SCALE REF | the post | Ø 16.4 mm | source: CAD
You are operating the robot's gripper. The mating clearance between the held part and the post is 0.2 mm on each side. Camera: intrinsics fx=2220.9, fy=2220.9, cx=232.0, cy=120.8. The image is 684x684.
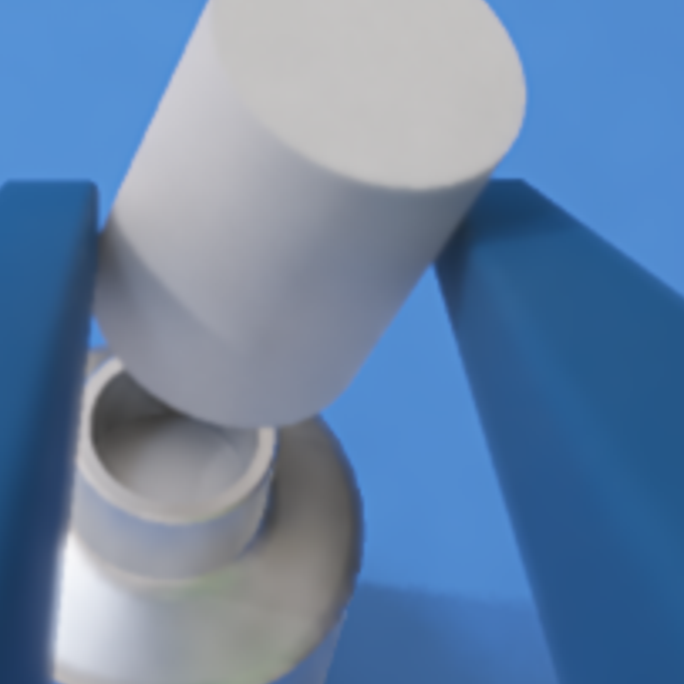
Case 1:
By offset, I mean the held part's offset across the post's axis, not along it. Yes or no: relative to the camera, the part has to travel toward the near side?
No

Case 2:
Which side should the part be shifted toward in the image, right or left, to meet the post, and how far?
Left, 2.2 mm

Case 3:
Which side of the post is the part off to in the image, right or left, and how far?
Right, 2.2 mm

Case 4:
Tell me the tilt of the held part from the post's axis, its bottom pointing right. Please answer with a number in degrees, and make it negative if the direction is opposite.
-12

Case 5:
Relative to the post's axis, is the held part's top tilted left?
no

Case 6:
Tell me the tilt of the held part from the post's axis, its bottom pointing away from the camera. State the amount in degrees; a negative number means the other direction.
-2

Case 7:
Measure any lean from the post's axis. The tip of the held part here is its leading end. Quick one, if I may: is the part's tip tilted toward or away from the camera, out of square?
Toward
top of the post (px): x=174, y=428
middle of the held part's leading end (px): x=227, y=303
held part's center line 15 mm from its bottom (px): x=300, y=174
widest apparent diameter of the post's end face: 210 px
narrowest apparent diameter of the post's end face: 180 px
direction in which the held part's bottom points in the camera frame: [-0.31, 0.60, 0.73]
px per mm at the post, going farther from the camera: 11.1
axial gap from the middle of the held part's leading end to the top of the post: 23.6 mm
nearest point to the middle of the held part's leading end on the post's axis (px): x=204, y=252
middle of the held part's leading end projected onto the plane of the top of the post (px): x=194, y=475
